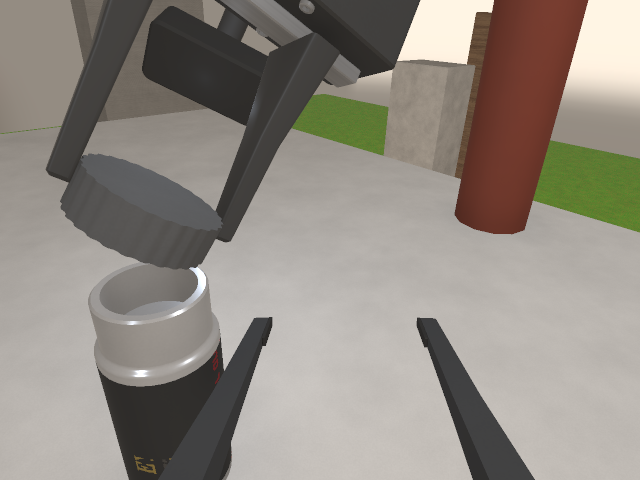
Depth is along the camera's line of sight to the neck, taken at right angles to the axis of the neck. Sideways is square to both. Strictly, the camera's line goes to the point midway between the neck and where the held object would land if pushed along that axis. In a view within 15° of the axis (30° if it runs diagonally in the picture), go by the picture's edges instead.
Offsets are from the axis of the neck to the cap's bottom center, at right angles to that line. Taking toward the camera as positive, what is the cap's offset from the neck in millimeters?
5.5 mm

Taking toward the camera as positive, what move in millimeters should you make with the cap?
-5.5 mm

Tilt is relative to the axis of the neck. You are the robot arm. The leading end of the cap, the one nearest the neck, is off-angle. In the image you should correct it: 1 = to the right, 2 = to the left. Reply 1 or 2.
1

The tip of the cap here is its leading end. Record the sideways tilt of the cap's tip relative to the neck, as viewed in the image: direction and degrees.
Left, 33°

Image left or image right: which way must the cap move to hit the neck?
Image right

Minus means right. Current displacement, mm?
0.6 mm

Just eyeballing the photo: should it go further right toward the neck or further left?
It should go further right.
